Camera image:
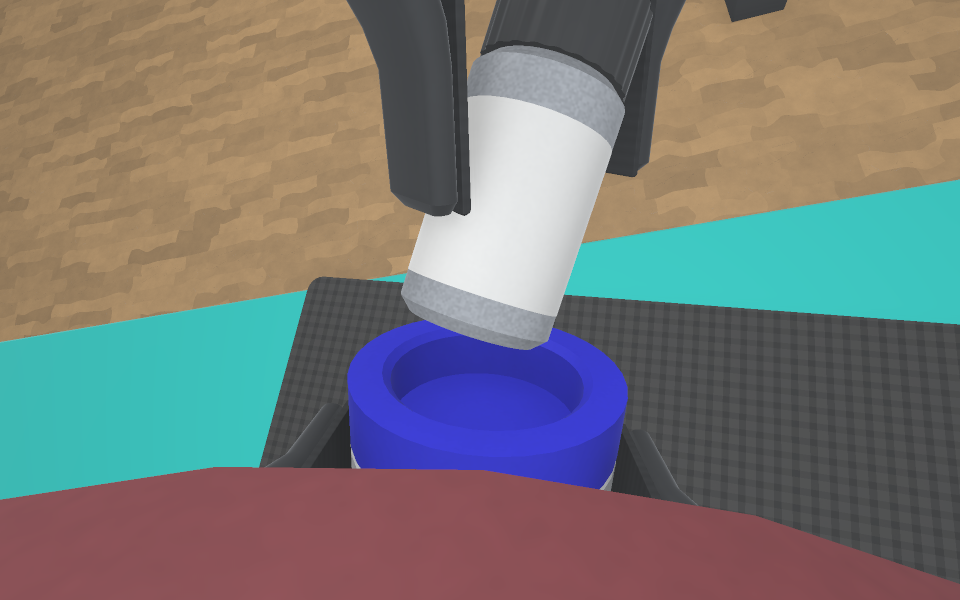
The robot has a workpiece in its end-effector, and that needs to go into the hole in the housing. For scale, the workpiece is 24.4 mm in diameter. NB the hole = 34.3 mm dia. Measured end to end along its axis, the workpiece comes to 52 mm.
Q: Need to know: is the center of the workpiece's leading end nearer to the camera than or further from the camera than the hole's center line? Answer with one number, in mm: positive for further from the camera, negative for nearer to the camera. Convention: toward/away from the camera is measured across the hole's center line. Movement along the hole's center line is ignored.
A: -6.3
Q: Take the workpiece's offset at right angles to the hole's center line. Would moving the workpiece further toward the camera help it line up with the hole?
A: No
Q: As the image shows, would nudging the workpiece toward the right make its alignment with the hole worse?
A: No
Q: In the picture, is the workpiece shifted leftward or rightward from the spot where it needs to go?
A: It's shifted leftward.
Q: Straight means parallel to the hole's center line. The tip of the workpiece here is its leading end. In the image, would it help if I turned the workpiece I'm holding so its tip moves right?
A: Yes
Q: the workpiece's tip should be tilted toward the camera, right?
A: no
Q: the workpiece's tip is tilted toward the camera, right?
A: yes
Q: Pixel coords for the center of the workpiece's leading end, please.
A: (470, 327)
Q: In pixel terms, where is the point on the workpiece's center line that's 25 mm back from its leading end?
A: (520, 175)
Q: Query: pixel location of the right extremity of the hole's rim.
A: (583, 374)
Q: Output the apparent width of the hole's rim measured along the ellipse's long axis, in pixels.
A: 194 px
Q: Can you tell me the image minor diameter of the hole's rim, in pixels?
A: 95 px
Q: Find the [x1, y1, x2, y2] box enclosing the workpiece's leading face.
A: [409, 306, 531, 349]
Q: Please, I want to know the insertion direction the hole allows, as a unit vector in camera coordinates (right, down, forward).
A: [-0.05, 0.93, 0.36]
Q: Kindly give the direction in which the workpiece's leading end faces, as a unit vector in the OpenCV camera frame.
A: [-0.31, 0.95, 0.07]
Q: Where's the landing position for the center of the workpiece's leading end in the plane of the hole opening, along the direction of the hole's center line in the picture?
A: (467, 385)
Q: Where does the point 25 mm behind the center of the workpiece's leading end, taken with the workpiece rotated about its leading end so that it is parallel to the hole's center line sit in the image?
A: (479, 165)
